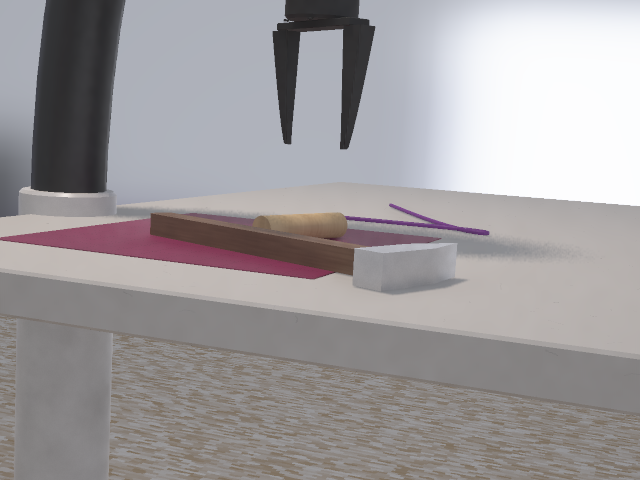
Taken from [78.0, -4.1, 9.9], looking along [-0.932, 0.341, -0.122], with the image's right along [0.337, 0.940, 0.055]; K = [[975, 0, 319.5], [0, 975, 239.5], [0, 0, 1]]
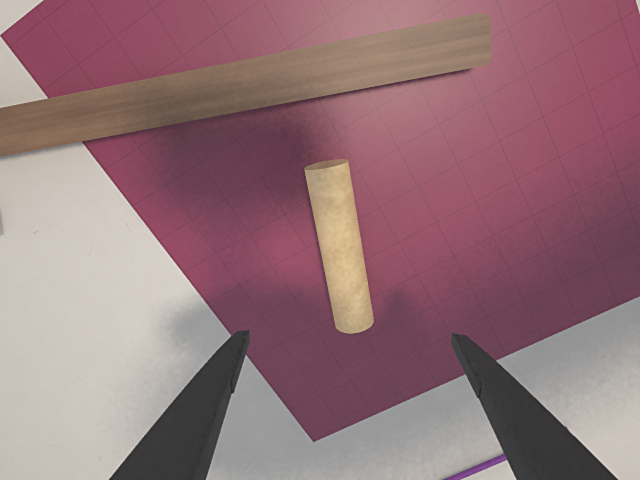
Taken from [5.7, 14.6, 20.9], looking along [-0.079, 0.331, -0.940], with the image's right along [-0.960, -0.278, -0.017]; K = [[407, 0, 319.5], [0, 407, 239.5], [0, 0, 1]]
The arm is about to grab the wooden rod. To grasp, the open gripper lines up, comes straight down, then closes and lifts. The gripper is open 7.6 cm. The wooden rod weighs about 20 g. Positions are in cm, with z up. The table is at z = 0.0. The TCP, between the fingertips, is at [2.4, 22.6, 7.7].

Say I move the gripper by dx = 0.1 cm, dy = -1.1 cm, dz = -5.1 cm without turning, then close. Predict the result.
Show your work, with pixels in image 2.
Open fingertips: [272, 258] and [428, 260]
Their height above the table: 2.6 cm
Way in: clear.
Between the pads: nothing. They close 0.4 cm short of it.
Answer: The fingers miss it, and close on air.

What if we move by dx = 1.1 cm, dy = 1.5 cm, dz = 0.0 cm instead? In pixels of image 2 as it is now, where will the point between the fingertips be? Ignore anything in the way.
[312, 360]

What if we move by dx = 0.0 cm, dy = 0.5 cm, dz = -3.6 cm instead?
[342, 302]

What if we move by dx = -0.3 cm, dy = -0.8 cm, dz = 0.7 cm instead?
[365, 331]

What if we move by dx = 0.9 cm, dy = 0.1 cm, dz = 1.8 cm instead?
[325, 361]

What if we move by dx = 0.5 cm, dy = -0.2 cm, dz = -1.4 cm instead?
[339, 310]

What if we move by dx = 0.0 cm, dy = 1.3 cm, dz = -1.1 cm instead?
[339, 348]
